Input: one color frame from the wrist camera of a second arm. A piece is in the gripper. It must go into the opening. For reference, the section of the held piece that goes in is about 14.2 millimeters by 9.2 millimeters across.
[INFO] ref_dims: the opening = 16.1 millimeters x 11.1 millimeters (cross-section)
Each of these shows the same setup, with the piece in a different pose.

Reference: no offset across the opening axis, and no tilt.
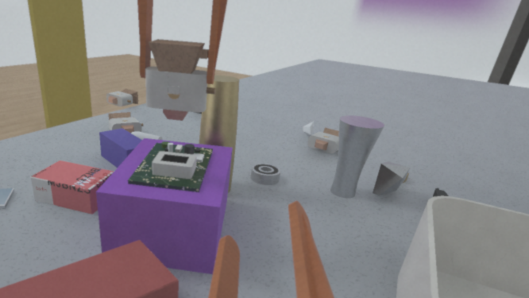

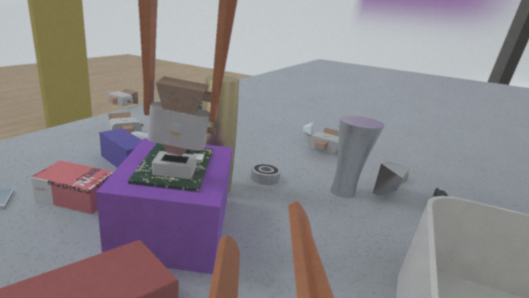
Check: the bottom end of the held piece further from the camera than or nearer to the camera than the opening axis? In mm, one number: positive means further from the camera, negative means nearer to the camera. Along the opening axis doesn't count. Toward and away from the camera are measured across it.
-3
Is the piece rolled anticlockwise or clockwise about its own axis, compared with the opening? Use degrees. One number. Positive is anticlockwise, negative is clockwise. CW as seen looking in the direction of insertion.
0
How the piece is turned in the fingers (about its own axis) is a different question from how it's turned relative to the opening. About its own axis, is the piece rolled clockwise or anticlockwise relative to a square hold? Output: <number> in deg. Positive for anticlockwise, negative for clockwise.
0
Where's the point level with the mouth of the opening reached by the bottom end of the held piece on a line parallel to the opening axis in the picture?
(175, 160)
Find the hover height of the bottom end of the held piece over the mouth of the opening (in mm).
5

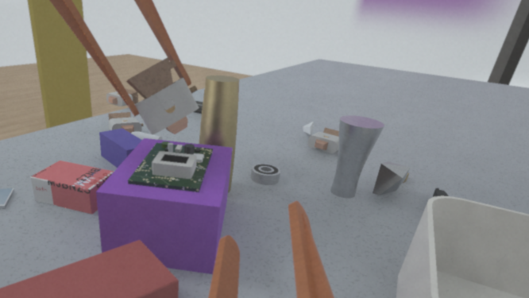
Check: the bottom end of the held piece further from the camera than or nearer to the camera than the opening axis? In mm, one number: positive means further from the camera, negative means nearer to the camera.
14
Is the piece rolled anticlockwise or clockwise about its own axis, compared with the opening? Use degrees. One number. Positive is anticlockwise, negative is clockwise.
28
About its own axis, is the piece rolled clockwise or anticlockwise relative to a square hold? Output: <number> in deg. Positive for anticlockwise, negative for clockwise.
0
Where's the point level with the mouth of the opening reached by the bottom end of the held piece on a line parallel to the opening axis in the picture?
(179, 150)
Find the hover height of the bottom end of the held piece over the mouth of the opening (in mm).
14

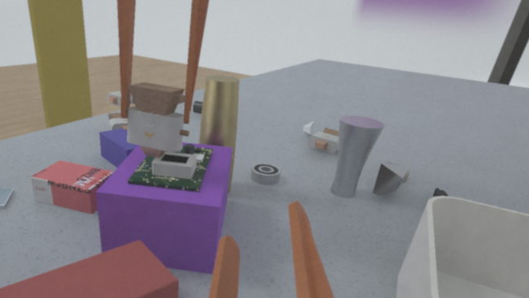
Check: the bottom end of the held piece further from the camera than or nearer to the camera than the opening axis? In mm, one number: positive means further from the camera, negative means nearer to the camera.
4
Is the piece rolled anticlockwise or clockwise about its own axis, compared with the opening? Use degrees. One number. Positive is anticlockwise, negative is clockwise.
-13
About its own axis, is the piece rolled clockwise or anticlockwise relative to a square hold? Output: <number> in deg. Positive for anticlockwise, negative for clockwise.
-20
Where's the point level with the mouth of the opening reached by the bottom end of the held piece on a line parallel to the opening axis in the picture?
(153, 155)
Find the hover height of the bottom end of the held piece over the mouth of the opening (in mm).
0

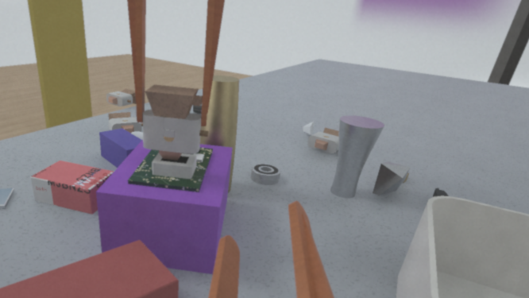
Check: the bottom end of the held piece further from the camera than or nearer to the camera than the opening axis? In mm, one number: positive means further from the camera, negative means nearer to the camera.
1
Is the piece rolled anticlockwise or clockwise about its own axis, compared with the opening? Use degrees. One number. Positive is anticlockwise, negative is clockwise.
-1
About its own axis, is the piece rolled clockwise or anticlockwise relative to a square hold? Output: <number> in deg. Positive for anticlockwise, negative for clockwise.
-9
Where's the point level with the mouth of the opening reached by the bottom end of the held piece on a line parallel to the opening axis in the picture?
(171, 157)
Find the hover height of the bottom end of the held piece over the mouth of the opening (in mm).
0

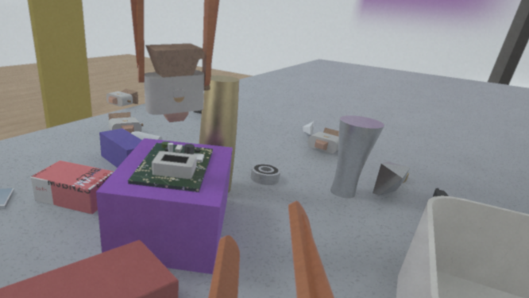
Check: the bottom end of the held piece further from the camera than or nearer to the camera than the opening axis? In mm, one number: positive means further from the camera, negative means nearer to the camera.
5
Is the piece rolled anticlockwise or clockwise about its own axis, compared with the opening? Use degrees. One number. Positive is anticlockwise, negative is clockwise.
32
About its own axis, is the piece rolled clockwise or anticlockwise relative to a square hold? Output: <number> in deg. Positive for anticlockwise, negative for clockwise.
12
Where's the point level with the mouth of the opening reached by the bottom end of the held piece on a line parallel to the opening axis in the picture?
(174, 155)
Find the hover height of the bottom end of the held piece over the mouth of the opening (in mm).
24

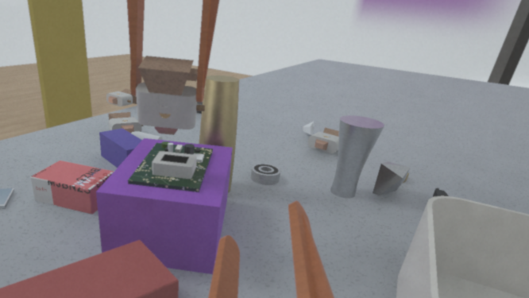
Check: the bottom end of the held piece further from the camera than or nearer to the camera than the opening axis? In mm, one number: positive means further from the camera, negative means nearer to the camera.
5
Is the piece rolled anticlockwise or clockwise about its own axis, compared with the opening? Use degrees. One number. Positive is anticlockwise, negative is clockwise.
4
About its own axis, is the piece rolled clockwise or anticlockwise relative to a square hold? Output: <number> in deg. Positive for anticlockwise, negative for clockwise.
3
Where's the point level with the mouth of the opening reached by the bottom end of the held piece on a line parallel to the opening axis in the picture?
(166, 155)
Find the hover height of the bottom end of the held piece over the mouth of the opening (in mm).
16

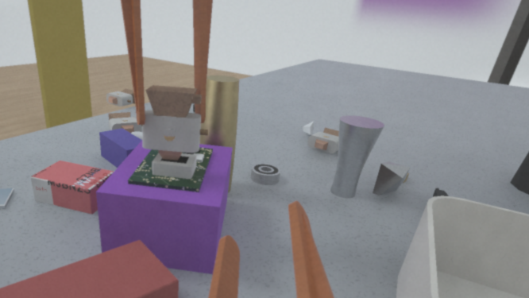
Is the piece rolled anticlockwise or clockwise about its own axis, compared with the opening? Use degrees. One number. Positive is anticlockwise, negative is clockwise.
3
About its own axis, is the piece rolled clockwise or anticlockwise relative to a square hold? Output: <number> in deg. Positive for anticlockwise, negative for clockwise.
-25
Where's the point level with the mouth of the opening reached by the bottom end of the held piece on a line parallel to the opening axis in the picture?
(171, 158)
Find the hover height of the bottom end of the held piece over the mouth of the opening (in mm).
0
